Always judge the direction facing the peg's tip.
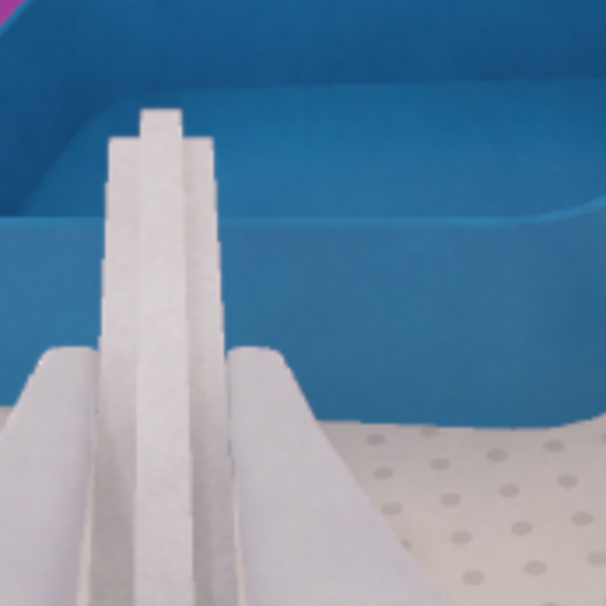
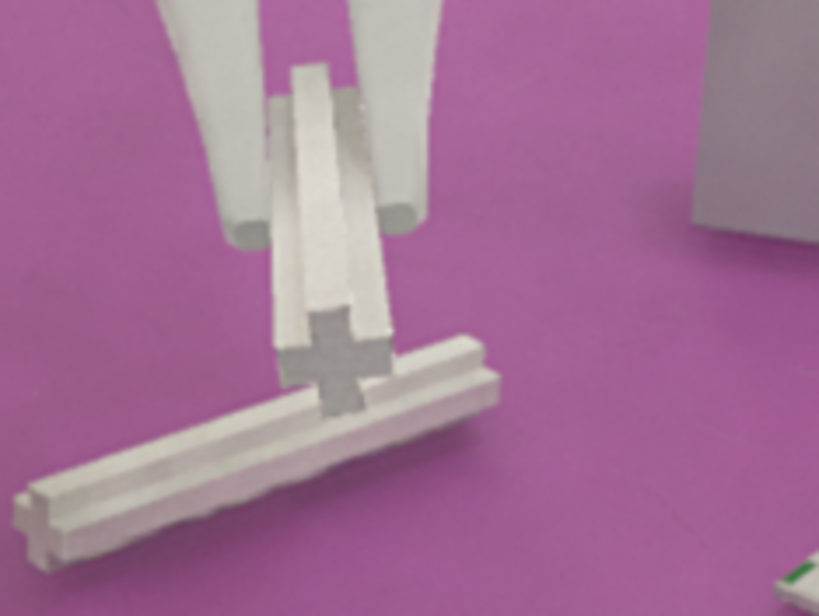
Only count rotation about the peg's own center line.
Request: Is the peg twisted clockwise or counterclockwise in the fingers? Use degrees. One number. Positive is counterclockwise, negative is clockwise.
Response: 0
